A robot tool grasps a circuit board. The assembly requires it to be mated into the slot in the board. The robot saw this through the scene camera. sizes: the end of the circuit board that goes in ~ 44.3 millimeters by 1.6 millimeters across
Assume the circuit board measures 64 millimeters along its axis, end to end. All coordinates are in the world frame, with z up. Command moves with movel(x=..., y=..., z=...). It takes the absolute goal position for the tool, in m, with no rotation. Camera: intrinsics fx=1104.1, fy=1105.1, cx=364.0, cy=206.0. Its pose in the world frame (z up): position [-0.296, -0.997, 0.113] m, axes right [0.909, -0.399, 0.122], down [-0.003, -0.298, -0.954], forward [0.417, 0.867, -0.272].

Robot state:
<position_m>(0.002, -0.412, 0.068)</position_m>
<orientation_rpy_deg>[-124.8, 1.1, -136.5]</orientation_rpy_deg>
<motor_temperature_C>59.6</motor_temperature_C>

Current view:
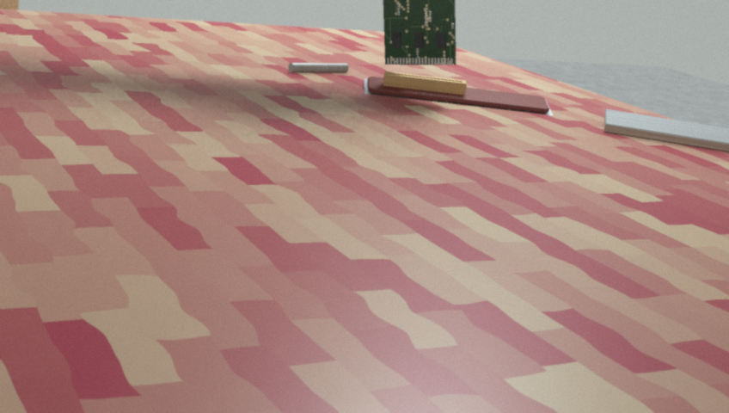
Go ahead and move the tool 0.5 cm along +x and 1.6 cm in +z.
movel(x=0.007, y=-0.412, z=0.084)
